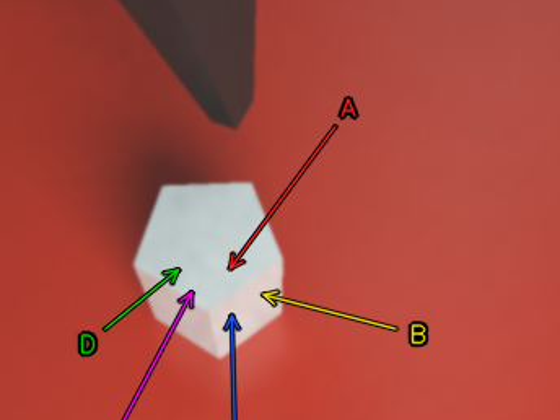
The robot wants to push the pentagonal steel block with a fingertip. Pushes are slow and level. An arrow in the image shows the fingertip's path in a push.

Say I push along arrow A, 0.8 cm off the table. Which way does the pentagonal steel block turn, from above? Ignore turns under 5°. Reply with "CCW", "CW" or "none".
none
